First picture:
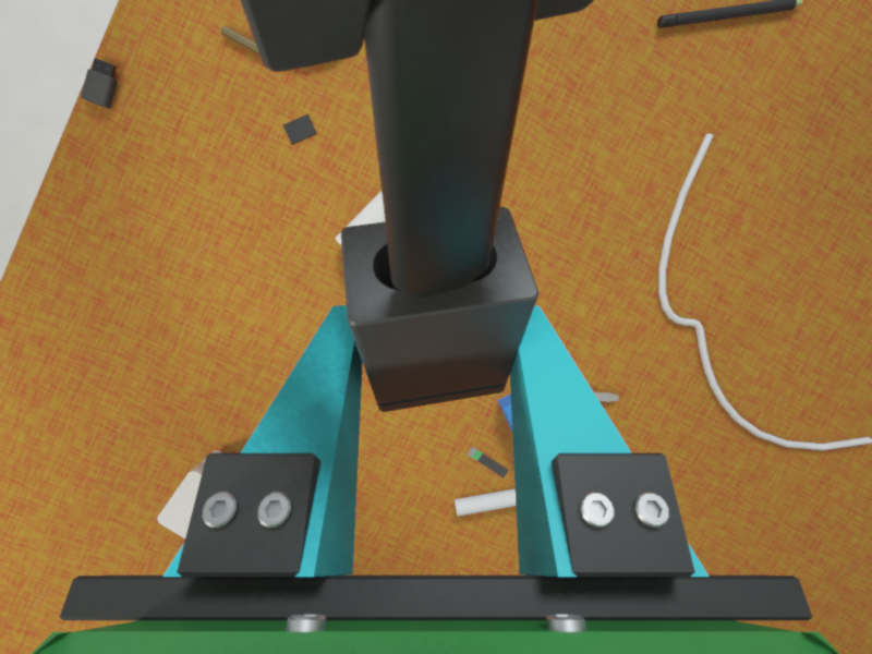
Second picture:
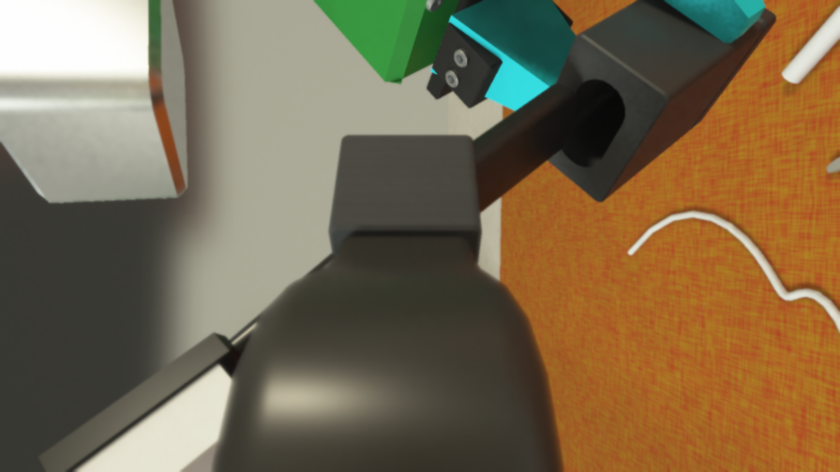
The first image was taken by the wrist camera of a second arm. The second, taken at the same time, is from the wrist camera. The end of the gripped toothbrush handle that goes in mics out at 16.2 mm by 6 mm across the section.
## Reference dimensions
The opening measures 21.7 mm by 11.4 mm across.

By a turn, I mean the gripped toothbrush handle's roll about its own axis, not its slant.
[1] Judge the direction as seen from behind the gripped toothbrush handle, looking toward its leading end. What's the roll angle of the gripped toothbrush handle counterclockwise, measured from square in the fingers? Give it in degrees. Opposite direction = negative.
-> 0.0
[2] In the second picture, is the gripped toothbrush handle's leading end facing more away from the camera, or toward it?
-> Away
